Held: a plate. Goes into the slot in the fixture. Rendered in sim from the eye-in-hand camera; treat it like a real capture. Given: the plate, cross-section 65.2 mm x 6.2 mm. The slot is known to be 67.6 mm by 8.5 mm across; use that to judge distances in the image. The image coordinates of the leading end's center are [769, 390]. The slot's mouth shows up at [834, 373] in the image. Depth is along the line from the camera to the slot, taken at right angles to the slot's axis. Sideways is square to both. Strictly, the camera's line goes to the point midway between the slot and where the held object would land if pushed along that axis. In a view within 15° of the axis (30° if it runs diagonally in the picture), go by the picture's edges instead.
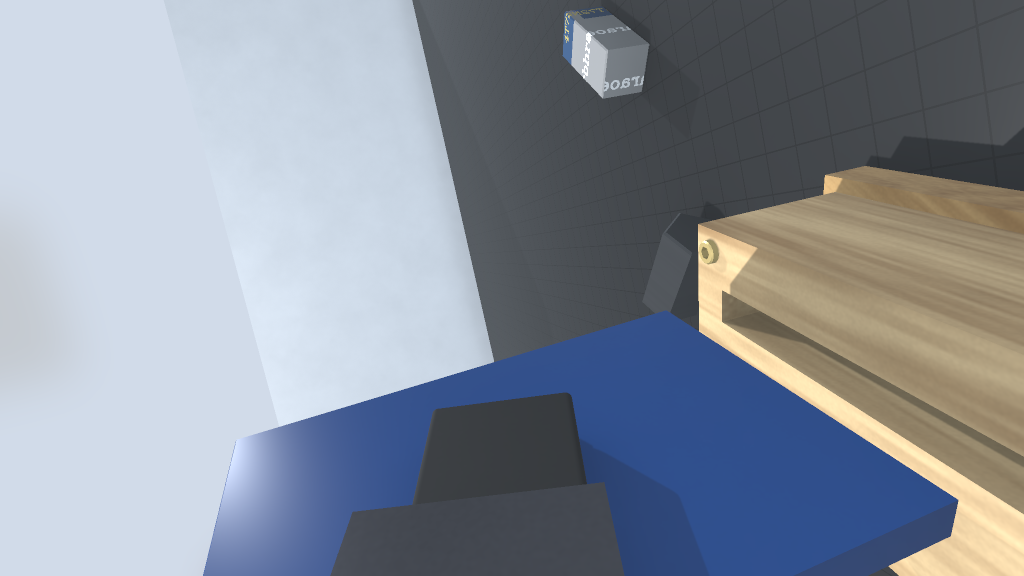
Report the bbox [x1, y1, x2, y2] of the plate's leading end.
[667, 310, 959, 535]
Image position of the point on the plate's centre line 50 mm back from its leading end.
[508, 484]
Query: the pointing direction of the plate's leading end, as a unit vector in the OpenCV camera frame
[0.94, -0.25, 0.23]
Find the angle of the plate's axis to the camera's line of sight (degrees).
56.1°
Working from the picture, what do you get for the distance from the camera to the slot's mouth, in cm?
11.9 cm
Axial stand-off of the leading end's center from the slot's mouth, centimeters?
1.39 cm
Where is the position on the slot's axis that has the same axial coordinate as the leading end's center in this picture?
[770, 393]
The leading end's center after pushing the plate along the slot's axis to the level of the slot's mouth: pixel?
[833, 370]
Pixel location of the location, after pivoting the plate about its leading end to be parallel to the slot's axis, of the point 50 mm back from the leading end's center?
[504, 473]
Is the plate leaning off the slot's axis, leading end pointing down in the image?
no
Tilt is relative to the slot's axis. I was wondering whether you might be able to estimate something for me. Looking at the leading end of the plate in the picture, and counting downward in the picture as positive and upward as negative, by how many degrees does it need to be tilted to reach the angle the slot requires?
+2.0°
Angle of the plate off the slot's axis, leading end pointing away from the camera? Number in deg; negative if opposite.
+1.3
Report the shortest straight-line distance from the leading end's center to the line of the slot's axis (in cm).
0.05 cm
